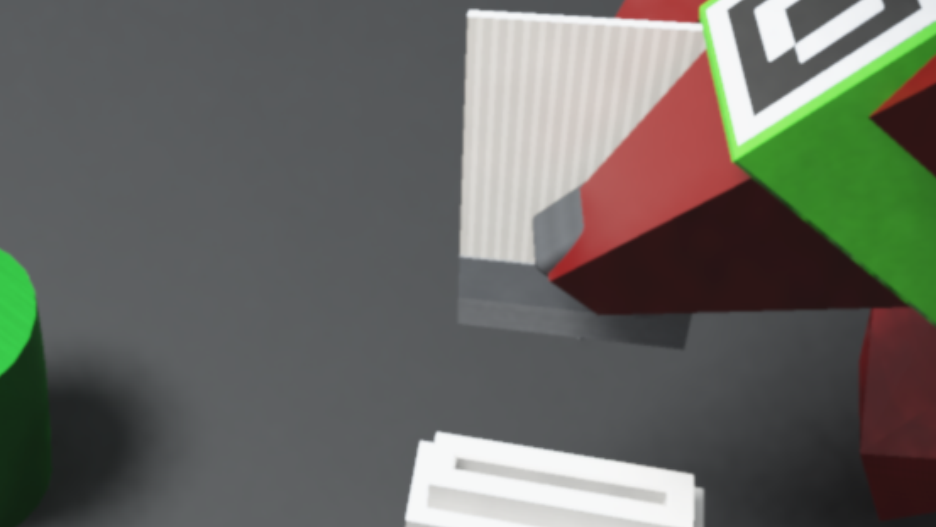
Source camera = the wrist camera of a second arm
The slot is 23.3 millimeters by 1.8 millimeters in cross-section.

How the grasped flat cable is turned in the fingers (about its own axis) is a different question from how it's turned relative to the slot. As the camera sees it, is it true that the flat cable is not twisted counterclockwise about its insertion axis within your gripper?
Yes
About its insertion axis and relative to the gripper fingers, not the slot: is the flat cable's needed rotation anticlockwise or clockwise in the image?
anticlockwise
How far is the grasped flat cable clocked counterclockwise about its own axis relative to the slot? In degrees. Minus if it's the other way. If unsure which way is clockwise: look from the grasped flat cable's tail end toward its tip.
+1
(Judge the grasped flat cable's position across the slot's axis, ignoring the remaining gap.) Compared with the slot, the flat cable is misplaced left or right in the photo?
Left
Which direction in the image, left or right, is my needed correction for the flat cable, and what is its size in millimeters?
Right, 1.9 mm
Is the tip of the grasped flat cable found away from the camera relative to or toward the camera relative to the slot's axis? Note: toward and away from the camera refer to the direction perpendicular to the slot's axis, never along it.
away
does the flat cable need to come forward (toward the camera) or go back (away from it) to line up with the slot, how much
forward, 3.2 mm
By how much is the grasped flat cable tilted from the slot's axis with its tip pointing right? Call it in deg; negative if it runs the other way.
+2
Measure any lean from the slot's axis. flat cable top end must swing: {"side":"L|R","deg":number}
{"side":"R","deg":2}
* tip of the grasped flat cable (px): (568, 332)
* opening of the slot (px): (559, 479)
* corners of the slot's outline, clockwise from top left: (456, 455), (668, 490), (667, 504), (454, 468)
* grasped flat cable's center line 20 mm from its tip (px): (586, 189)
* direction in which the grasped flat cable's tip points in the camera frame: [0.10, 0.72, 0.69]
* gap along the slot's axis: 21.0 mm
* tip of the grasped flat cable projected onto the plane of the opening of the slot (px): (547, 452)
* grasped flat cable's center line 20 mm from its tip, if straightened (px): (594, 190)
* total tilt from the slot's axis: 2°
